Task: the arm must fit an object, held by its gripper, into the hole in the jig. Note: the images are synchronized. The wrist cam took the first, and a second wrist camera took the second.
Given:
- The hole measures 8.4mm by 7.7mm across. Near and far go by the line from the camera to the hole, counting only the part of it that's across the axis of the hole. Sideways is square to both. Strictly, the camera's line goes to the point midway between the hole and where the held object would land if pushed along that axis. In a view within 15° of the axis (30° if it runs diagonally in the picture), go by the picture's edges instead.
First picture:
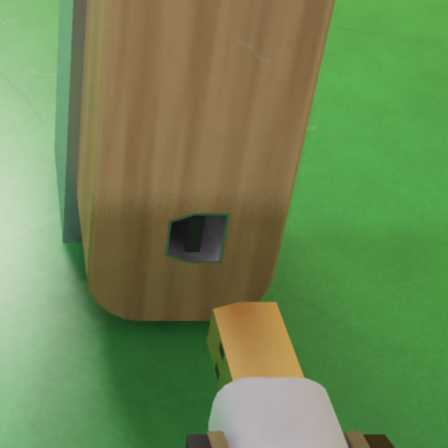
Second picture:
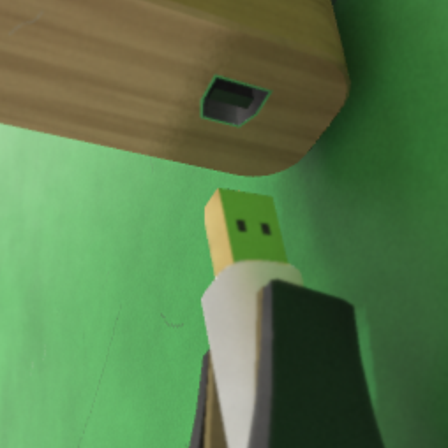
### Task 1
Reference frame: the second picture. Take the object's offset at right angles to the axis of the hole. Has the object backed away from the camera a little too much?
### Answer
No
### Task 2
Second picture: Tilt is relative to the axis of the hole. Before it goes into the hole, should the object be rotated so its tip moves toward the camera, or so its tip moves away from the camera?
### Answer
It should be rotated so its tip moves away from the camera.
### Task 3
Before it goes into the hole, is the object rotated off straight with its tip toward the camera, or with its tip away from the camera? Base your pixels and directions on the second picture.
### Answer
It's rotated with its tip toward the camera.
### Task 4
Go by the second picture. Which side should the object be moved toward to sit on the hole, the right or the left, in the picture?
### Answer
right
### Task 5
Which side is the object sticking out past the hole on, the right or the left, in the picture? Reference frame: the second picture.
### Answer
left
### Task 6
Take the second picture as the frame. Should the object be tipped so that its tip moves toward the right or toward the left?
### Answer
Its tip should move toward the right.
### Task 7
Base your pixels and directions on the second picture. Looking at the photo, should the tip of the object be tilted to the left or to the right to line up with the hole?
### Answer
To the right.
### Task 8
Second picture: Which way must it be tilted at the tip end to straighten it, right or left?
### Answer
right
